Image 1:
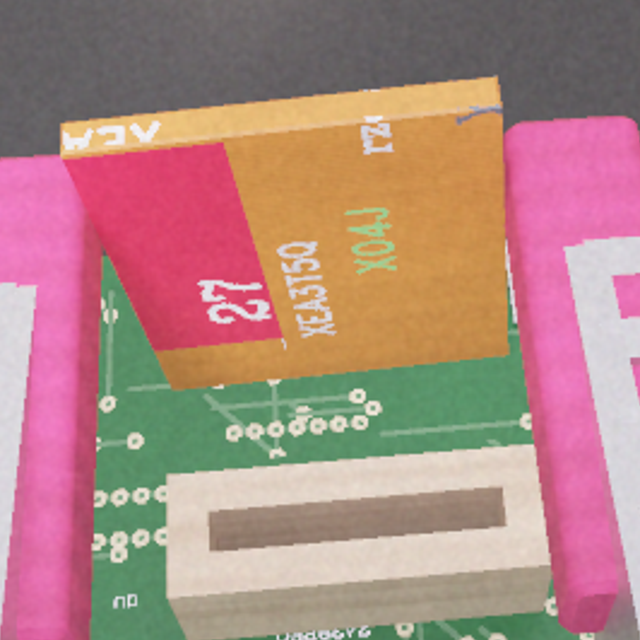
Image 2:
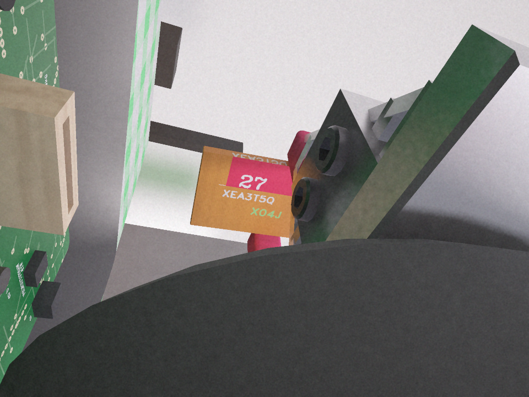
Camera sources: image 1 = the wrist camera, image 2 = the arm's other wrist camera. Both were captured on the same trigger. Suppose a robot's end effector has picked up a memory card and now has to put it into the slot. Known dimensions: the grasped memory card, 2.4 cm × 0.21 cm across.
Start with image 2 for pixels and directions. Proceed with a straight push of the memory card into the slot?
No. Tilt the memory card's tail end 2° toward the bottom of the picture, pivoting on its leading end. Shift the memory card 1.3 mm toward the bottom of the picture and 1.4 mm toward the viewer. Then slide it straight in.
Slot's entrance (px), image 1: [357, 518]
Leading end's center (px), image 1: [339, 360]
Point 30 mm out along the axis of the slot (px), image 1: [340, 374]
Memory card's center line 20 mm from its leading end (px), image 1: [306, 222]
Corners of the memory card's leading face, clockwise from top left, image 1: [173, 364], [505, 329], [508, 356], [173, 391]
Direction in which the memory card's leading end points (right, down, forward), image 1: [0.07, 0.56, 0.83]
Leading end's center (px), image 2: [196, 188]
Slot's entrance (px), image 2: [68, 169]
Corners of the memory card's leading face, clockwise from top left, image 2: [203, 145], [202, 151], [189, 224], [190, 219]
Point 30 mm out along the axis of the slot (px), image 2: [203, 195]
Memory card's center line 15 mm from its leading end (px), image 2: [255, 197]
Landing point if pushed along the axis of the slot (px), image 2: [71, 163]
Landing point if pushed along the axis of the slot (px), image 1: [355, 496]
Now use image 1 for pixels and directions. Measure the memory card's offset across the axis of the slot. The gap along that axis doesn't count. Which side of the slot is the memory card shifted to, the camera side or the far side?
The far side, 1.9 mm.
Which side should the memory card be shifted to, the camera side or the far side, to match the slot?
The camera side, 1.9 mm.
